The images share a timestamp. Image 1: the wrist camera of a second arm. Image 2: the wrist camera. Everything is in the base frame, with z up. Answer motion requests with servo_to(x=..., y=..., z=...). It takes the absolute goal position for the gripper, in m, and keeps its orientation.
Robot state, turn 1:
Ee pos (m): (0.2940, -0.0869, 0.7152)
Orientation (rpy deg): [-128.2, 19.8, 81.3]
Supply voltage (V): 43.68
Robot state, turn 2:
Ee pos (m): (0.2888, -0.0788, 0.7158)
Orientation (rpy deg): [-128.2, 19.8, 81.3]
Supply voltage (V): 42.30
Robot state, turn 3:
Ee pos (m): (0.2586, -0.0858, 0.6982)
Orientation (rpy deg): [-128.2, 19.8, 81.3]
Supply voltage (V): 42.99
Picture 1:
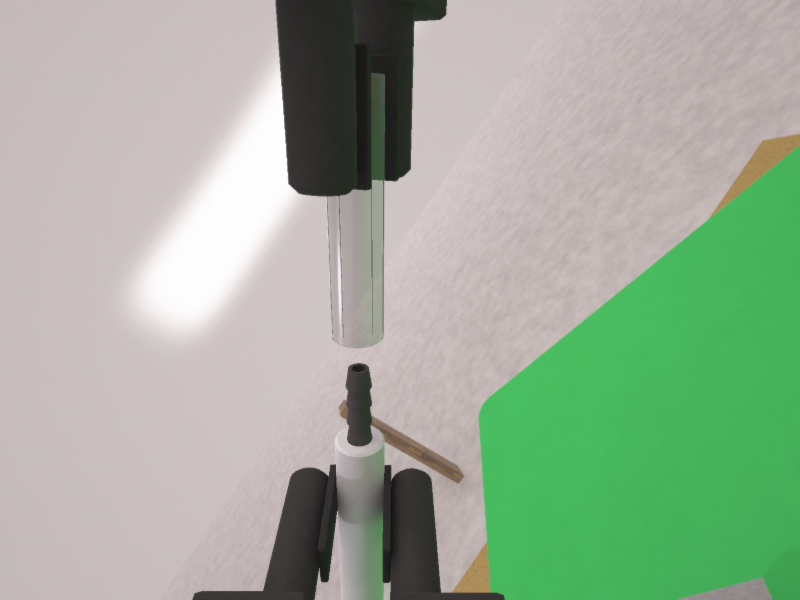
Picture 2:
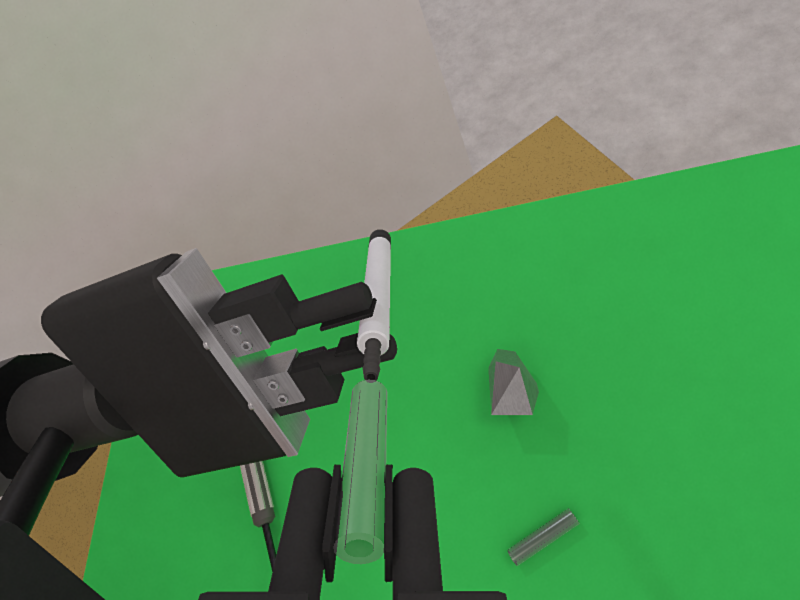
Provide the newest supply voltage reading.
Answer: 42.99 V
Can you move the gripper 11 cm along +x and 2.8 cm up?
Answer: servo_to(x=0.3686, y=-0.0858, z=0.7262)
